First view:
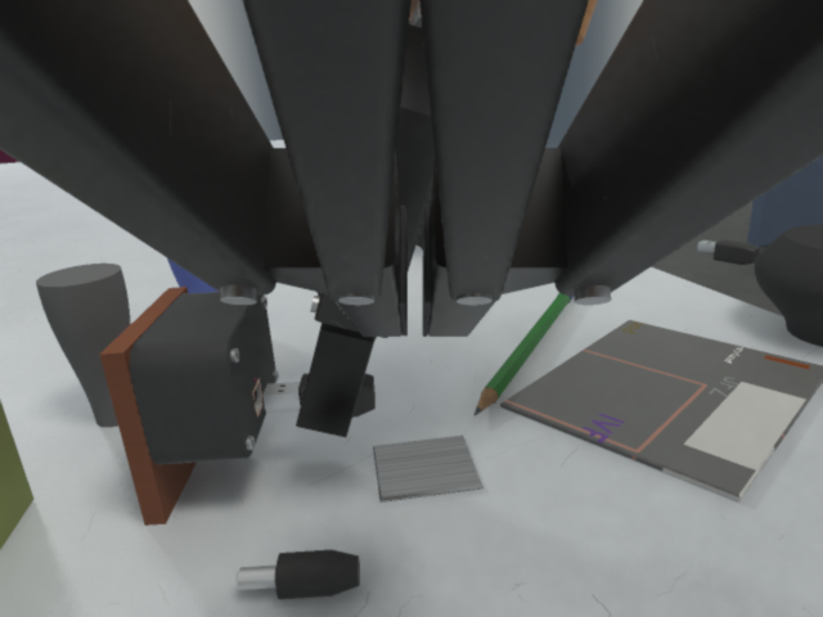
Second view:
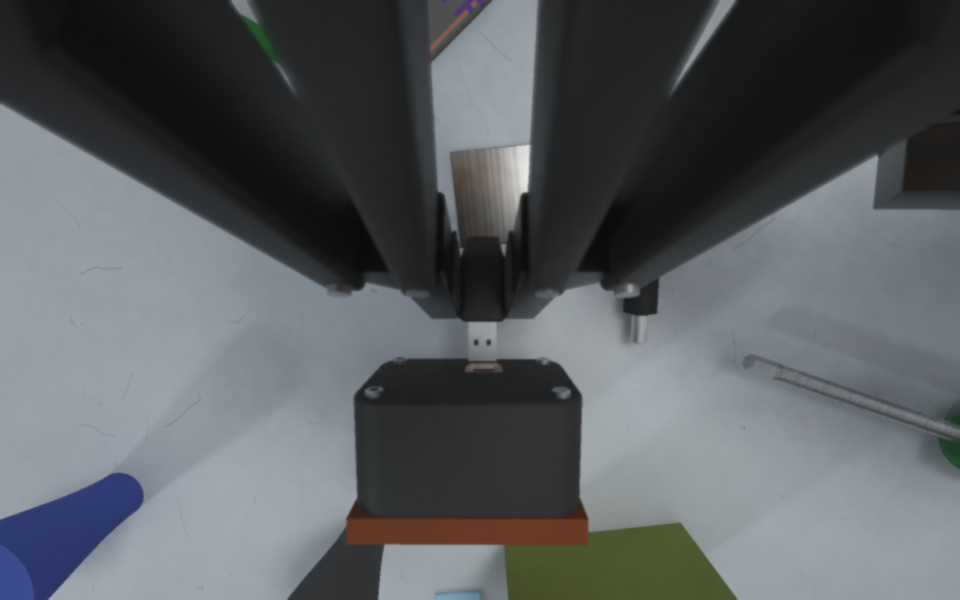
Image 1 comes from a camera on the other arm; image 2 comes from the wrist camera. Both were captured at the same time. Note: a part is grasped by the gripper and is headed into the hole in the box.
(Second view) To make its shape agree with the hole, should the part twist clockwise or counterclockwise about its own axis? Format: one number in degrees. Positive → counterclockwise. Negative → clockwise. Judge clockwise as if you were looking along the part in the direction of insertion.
0
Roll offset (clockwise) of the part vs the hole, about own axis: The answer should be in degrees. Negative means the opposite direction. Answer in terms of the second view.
0
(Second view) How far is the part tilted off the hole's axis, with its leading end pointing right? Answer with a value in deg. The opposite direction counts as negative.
0
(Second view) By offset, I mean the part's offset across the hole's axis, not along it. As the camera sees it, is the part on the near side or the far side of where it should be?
the far side
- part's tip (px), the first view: [266, 399]
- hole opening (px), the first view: [257, 398]
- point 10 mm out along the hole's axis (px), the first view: [288, 396]
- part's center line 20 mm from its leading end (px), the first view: [326, 395]
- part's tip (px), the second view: [482, 358]
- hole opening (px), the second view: [483, 367]
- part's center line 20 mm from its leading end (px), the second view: [482, 291]
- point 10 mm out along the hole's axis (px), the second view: [483, 334]
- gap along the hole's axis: 2 mm
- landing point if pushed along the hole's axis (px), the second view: [482, 366]
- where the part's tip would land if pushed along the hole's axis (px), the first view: [258, 399]
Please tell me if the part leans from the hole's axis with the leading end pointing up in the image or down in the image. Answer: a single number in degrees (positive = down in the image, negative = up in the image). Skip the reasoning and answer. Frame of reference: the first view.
0
